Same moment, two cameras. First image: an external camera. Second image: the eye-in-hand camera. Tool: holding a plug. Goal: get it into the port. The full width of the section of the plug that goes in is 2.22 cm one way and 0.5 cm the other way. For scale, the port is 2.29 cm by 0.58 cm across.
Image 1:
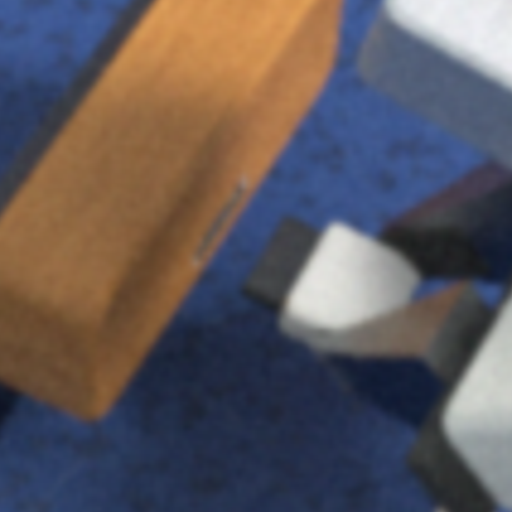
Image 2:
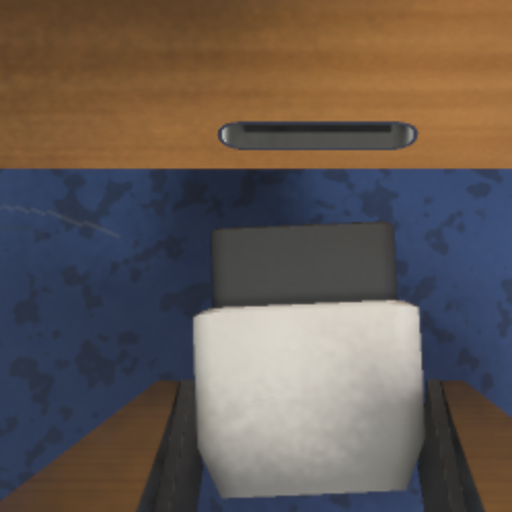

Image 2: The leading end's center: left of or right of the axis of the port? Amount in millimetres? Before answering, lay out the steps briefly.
Leading end at (302, 230), port at (317, 135)
Gap along the axis ≈ 11.1 mm
Pushed straight in, it lands at (302, 144)
Its miss has a component of 15.5 px left
Scale that way ≈ 8.24 px/mm
Offset = 15.5 / 8.24 = 1.9 mm
Answer: Left, 1.9 mm
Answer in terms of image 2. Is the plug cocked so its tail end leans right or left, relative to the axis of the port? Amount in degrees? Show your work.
Leading end at (302, 230)
30 mm back along its center line: (313, 480)
If it were straight, that would be at (301, 479)
The difference has a component of 11.6 px right
At about 8.66 px/mm, that's 11.6 / 8.66 = 1.3 mm
Its tail end leans asin(1.3 / 30) = 2° that way, so its leading end points left
Answer: Right, 2°
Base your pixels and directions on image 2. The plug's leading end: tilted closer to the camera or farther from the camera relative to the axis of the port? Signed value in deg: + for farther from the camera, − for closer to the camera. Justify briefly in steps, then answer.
Leading end at (302, 230)
30 mm back along its center line: (313, 480)
If it were straight, that would be at (301, 479)
The difference has a component of 3.0 px farther from the camera
At about 0.96 px/mm, that's 3.0 / 0.96 = 3.1 mm
Its tail end leans asin(3.1 / 30) = 6° that way, so its leading end points closer to the camera
Answer: -6
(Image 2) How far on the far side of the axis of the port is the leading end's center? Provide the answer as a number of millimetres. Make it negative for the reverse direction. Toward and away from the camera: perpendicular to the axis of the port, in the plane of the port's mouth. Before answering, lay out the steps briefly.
Image 2: leading end at (302, 230), port at (317, 135)
Image 1: leading end at (262, 254), port at (220, 220)
Let g be the gap along the axis, d the offset away from image 2's camera, and s the offset to the right in image 2
s ≈ -1.9 mm
In image 2 it looks 10.8 mm out along the axis: 0.88 g + 0.48 d = 10.8
In image 1 it looks 2.8 mm across the axis (down is positive): 0.54 d - 0.84 s = 2.8
Solving: g = 11.1 mm, d = 2.2 mm
Answer: 2.2
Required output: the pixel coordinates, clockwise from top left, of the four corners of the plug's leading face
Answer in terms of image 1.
(286, 209), (282, 222), (238, 298), (242, 286)
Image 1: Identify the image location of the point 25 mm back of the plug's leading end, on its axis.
(370, 306)
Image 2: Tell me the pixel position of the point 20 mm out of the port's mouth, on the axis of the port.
(317, 295)
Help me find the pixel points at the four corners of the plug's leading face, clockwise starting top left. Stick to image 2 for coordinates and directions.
(207, 228), (395, 220), (391, 232), (212, 240)
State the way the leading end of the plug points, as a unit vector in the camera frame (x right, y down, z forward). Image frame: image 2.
[-0.04, -1.00, 0.08]
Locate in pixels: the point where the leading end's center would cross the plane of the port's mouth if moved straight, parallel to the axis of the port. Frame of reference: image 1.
(216, 232)
